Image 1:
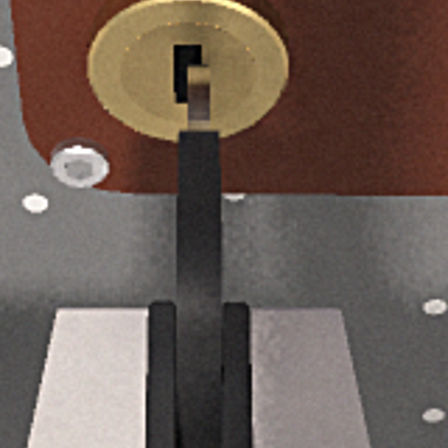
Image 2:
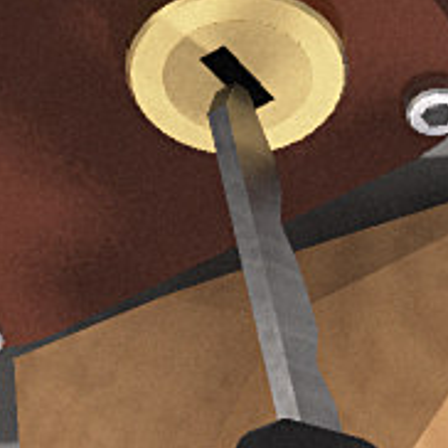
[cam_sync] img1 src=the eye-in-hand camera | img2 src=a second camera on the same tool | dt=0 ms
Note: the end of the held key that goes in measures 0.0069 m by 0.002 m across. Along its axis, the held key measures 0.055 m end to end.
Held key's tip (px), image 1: (198, 74)
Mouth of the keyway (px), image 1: (188, 73)
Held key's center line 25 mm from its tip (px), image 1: (198, 199)
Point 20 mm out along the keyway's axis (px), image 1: (185, 232)
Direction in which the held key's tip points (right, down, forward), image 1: [0.01, -0.50, 0.87]
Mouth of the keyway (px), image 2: (237, 79)
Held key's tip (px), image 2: (231, 91)
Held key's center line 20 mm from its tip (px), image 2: (282, 304)
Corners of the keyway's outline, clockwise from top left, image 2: (198, 58), (224, 44), (275, 98), (250, 111)
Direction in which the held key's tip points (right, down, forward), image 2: [-0.23, -0.95, 0.21]
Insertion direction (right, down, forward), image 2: [-0.06, -0.87, 0.49]
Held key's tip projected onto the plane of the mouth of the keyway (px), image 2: (231, 86)
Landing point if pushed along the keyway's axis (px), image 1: (198, 70)
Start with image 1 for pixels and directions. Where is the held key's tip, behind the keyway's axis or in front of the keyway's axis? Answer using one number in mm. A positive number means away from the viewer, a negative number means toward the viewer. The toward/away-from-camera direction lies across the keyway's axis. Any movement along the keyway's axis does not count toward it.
-0.4
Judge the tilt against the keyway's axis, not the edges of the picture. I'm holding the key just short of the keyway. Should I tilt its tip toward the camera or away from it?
Toward the camera.
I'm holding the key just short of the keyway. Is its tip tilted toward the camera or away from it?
Away from the camera.
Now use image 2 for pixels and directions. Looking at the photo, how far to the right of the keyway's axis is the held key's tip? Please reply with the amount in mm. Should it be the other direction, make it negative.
-0.6
